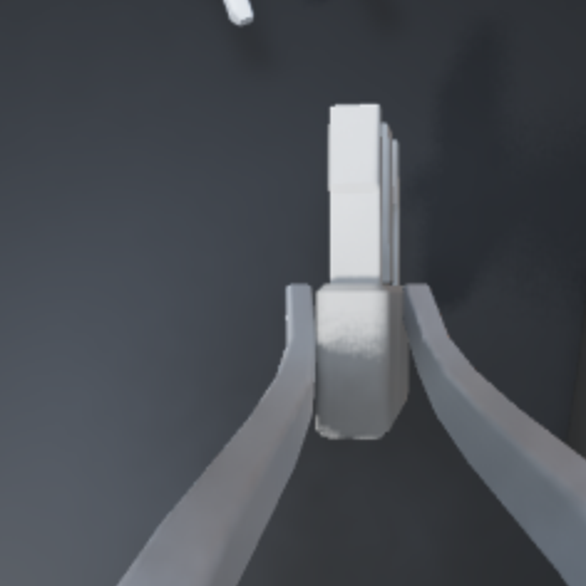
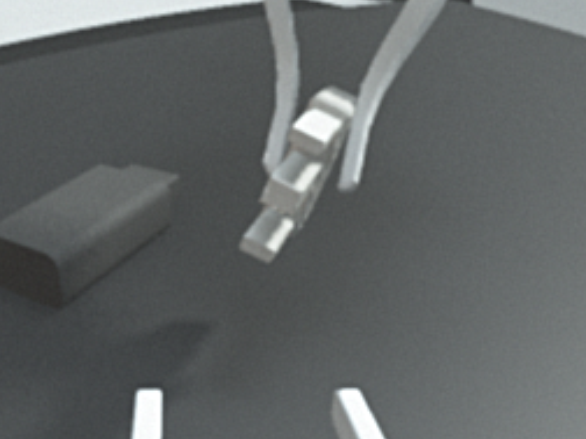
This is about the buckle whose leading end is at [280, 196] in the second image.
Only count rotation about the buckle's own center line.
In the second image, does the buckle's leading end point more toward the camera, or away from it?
Toward
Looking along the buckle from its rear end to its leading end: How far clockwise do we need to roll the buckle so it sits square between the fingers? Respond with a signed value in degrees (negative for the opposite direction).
15.4
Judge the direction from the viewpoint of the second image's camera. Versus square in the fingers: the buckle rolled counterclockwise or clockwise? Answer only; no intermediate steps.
Clockwise
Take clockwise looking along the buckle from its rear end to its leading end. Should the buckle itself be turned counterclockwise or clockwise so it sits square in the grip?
Clockwise
